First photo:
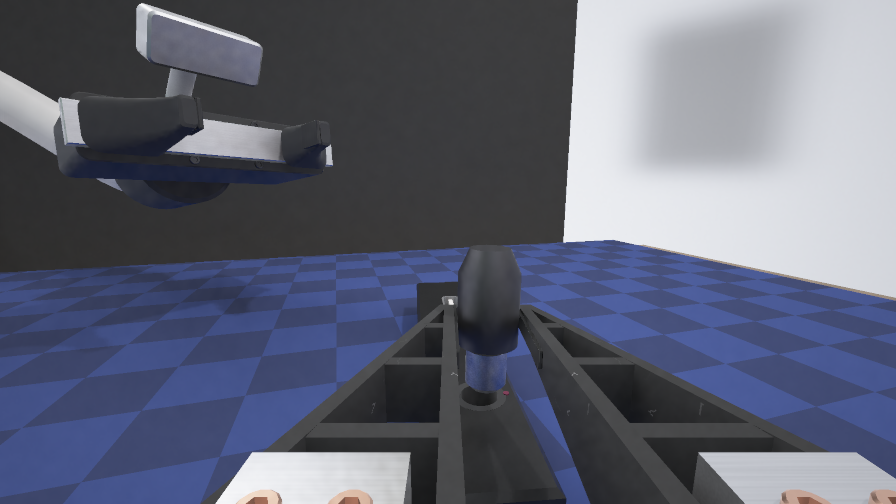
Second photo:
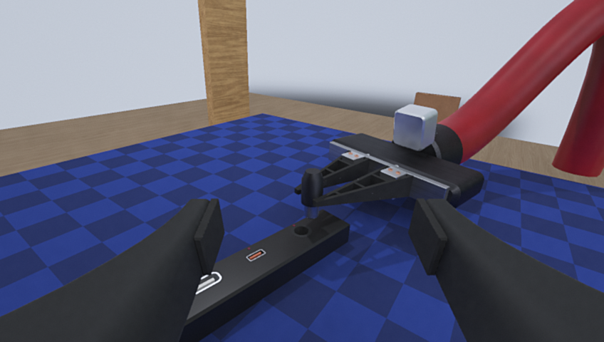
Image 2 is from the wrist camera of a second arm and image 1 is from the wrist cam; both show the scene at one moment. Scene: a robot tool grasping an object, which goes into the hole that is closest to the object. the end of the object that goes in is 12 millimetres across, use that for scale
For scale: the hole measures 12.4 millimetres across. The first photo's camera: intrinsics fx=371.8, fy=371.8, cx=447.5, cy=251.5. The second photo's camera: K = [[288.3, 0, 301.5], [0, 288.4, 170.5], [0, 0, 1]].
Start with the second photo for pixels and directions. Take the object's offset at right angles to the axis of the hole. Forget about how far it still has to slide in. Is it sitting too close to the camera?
No
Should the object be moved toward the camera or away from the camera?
toward the camera
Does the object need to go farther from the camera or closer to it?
Closer to the camera, by 7.4 mm.
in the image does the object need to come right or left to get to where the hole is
left
